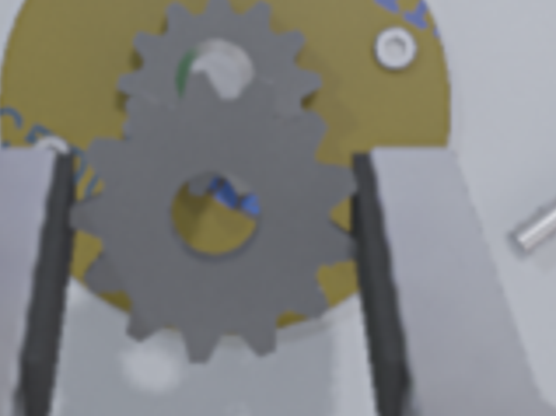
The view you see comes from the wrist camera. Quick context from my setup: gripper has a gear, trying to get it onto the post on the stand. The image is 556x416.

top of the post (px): (214, 78)
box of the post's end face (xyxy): [189, 53, 240, 104]
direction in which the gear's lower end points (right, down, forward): [0.00, 0.06, 1.00]
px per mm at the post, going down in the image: 8.3
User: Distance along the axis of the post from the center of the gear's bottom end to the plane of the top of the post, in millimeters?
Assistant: Hard to tell when looking along the axis: probably 3 to 22 mm. A look from the side would settle it.
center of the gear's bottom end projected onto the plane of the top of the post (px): (215, 205)
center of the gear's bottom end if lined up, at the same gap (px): (213, 75)
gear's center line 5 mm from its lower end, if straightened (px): (214, 210)
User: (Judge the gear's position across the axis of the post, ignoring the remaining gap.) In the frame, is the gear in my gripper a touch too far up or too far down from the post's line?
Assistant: down
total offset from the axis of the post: 15 mm
